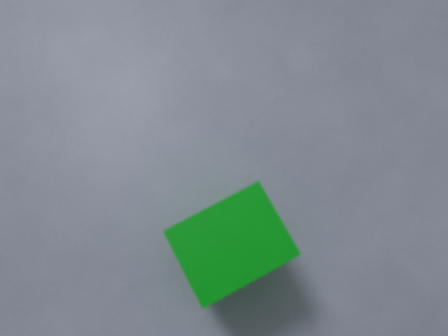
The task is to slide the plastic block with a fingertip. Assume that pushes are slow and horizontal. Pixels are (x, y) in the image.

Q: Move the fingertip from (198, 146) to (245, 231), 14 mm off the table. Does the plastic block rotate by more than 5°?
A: Yes.

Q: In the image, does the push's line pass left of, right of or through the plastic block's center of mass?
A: Right of it

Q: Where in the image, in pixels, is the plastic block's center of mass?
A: (231, 248)

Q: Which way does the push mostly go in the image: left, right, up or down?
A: down
